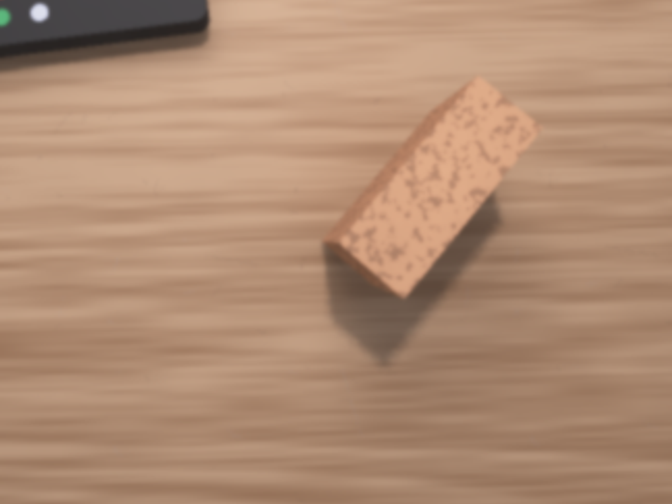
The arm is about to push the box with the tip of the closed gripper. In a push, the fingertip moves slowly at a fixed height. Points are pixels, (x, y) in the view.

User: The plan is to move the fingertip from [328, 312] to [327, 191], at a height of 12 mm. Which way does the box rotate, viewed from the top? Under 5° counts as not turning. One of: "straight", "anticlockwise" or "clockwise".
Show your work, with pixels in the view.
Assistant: In the view, it goes mostly up.
The center of mass is at [419, 191]. Projected to the push's height, it's at [407, 194].
The push's line passes left of the center of mass.
Pushing up, left of the center of mass, turns it clockwise.
Answer: clockwise
